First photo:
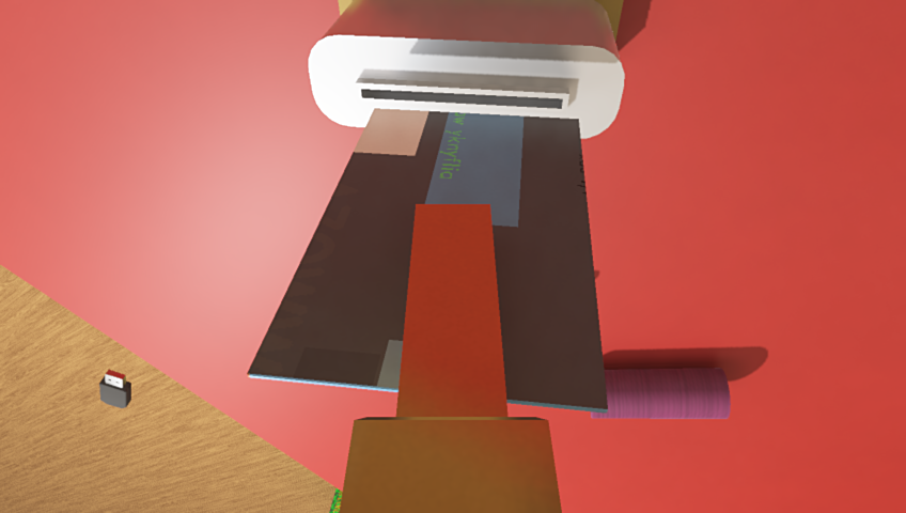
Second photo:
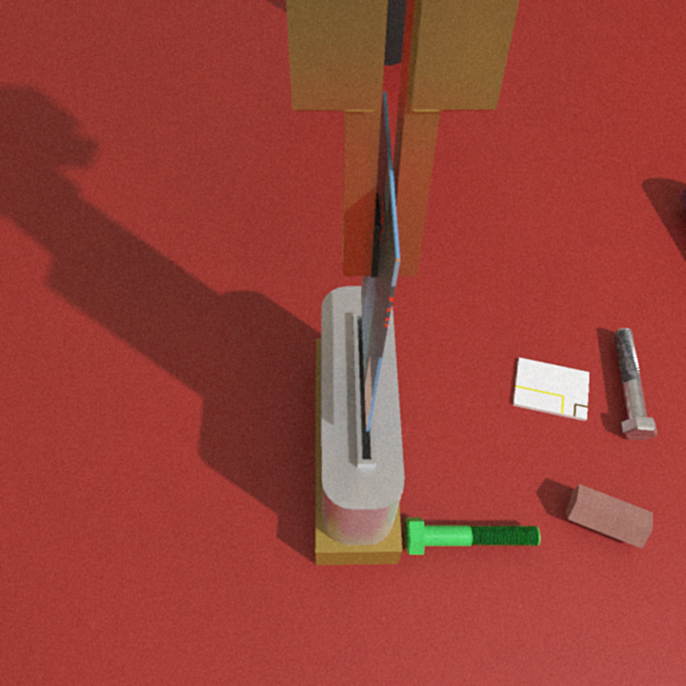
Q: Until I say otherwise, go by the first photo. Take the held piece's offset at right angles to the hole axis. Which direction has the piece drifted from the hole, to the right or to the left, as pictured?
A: It has drifted to the right.
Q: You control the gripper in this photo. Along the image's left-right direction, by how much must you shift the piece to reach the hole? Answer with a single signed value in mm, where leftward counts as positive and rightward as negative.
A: +4.8 mm
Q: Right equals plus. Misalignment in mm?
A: 4.8 mm
